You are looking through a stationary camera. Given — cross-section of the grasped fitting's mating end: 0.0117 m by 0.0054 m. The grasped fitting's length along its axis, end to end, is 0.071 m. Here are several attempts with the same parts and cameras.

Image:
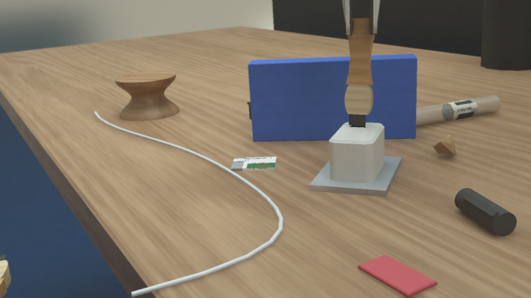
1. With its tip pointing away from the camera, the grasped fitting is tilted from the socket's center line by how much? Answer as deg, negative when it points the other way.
-9
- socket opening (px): [358, 126]
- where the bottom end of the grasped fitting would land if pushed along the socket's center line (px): [358, 126]
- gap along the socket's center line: 1 mm

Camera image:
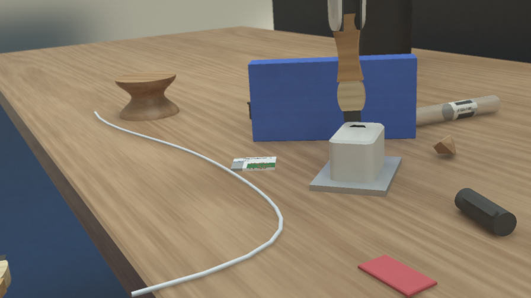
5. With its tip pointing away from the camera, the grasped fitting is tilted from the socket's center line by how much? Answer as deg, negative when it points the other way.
-5
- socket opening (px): [358, 126]
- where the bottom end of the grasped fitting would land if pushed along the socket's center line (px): [353, 126]
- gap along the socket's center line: 4 mm

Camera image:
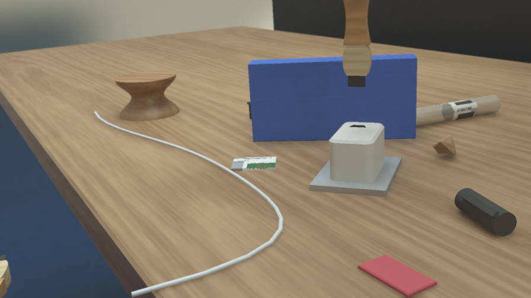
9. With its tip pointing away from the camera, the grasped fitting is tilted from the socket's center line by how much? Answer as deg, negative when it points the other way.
0
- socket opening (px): [358, 126]
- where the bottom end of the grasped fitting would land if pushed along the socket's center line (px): [358, 126]
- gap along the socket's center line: 28 mm

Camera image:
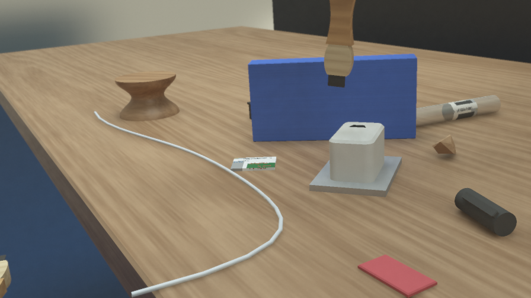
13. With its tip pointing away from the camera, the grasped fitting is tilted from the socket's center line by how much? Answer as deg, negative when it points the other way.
1
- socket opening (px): [358, 126]
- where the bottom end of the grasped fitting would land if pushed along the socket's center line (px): [338, 127]
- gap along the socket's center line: 29 mm

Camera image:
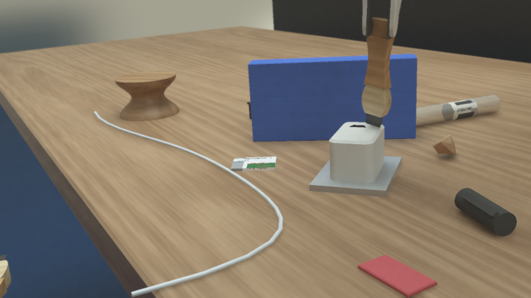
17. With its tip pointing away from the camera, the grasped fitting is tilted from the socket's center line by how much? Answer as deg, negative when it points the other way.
8
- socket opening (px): [358, 126]
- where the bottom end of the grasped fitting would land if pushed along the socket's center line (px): [375, 126]
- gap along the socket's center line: 2 mm

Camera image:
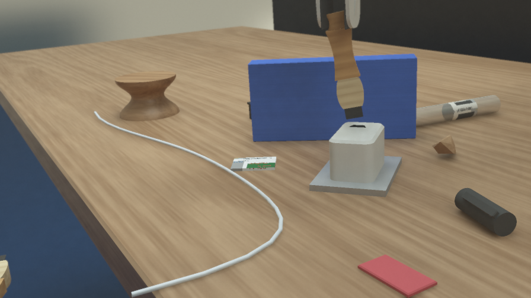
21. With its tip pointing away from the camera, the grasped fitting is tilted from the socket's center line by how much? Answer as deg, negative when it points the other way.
-1
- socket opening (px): [358, 126]
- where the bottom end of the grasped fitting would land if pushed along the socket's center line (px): [354, 125]
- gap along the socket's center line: 6 mm

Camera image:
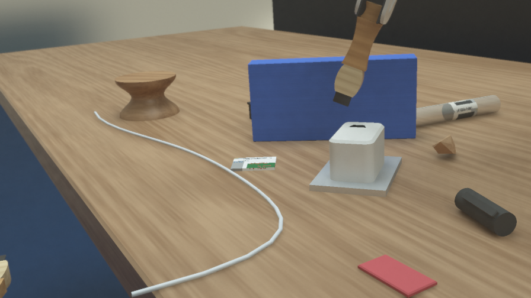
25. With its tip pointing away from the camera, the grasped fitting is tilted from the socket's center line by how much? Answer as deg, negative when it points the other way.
4
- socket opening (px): [358, 126]
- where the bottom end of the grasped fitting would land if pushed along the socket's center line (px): [341, 120]
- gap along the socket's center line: 13 mm

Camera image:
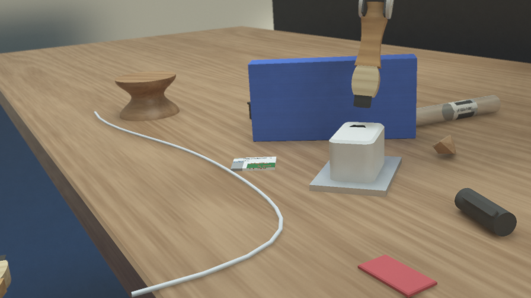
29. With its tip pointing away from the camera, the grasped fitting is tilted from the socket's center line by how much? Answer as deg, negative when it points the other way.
-20
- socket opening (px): [358, 126]
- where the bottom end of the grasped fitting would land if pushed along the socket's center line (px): [362, 126]
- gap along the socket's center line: 13 mm
